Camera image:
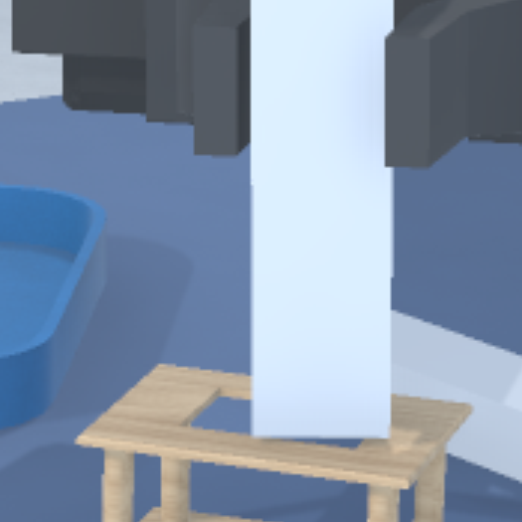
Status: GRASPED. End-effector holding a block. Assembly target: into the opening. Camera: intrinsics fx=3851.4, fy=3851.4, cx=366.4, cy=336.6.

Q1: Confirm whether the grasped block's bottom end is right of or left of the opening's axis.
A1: Right
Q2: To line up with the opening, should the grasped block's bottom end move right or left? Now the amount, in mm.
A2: Left, 6 mm
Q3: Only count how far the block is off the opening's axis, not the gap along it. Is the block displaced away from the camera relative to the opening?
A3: No
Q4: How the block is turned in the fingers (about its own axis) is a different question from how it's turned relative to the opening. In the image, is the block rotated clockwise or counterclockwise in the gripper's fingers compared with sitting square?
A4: counterclockwise
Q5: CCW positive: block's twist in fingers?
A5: +11.9°
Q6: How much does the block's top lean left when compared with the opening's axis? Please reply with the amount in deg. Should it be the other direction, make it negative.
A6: 1.7
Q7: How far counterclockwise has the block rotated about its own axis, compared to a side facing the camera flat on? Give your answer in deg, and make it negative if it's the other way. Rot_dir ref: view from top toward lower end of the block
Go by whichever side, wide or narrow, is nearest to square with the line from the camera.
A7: -0.7
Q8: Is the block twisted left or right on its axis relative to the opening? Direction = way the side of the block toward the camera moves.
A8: Right
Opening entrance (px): (285, 417)
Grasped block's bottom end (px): (321, 425)
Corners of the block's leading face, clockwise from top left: (254, 412), (389, 413), (389, 438), (251, 437)
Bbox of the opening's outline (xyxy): [179, 387, 390, 448]
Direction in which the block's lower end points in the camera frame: [-0.01, 0.96, 0.29]
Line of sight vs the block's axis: 71.9°
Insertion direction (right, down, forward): [-0.04, 0.95, 0.31]
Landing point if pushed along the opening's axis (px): (321, 433)
